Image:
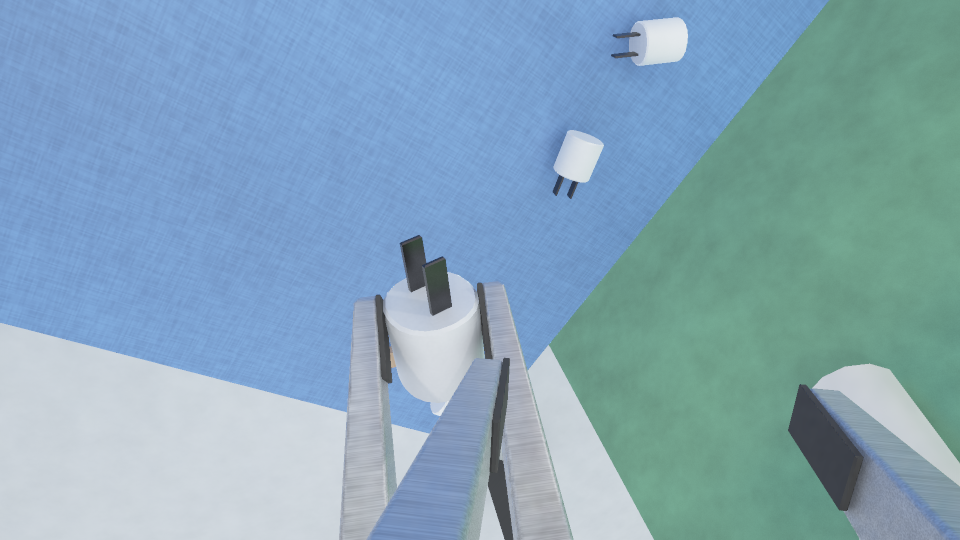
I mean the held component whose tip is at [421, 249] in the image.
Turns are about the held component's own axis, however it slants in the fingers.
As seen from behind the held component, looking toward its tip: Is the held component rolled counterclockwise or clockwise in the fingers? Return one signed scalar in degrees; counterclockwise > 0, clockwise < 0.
-27.0
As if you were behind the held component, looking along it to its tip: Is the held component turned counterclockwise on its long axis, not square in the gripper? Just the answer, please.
no
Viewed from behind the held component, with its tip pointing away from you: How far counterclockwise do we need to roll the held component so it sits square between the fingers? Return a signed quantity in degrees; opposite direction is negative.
27.0
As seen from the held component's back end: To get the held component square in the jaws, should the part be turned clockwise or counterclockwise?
counterclockwise
